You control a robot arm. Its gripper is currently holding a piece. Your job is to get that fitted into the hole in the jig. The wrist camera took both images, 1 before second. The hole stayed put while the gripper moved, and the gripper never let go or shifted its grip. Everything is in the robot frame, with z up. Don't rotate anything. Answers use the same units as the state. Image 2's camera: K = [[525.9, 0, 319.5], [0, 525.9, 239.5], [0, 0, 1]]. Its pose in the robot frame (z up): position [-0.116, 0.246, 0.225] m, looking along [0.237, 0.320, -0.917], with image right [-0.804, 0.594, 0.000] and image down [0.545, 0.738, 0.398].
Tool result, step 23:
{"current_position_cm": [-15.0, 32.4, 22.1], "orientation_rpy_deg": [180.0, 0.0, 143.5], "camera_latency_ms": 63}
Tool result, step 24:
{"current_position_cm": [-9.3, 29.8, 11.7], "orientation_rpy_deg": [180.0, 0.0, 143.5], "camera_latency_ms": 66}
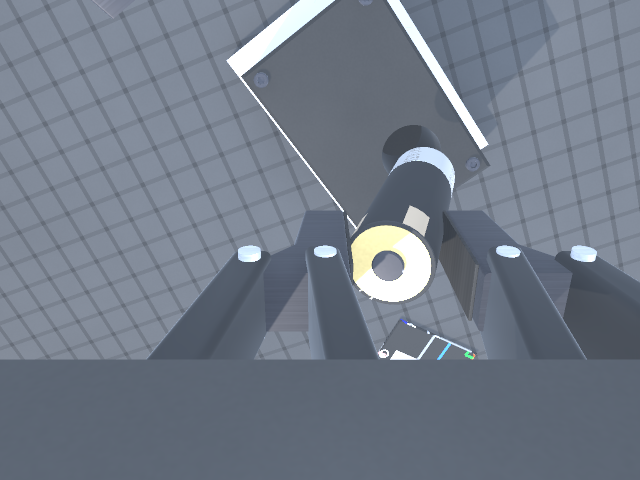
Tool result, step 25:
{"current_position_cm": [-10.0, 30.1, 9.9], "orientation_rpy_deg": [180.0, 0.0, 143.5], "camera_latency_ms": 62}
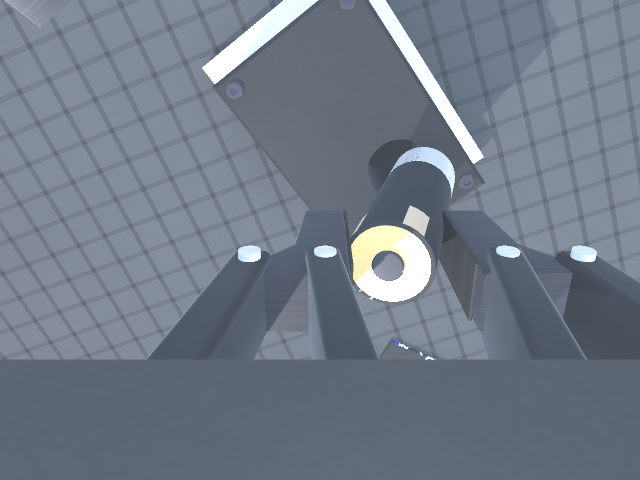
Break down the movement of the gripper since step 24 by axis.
[-0.7, 0.3, -1.8]
